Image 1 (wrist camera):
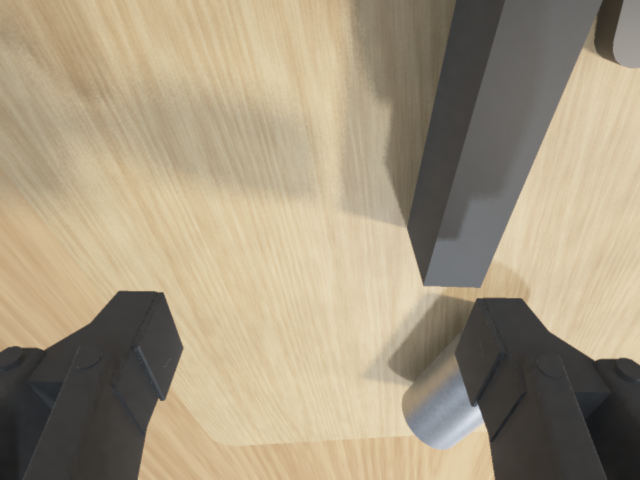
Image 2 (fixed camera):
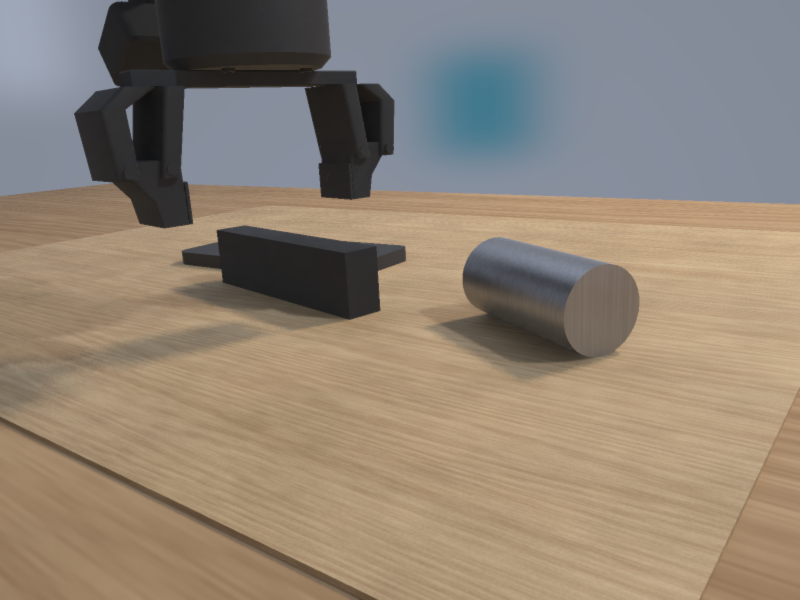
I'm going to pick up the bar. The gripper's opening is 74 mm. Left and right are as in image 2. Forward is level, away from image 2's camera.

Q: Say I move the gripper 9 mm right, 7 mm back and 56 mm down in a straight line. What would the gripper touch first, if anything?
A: The bar
